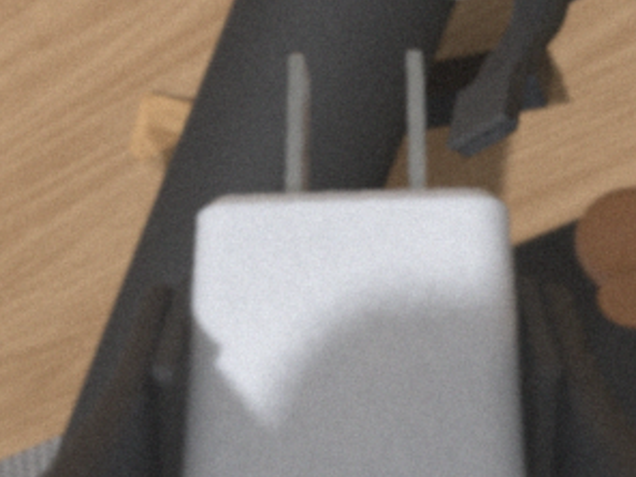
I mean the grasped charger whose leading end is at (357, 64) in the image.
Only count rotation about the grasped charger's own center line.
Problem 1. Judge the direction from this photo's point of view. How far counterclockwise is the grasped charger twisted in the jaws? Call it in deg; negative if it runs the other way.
4
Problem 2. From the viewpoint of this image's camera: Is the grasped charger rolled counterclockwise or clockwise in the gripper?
Counterclockwise
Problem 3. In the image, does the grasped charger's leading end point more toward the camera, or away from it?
Away
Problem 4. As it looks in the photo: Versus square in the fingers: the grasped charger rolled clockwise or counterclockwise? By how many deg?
Counterclockwise, 4°
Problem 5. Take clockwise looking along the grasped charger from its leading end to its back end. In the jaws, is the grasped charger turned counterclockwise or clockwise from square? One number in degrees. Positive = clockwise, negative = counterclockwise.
4
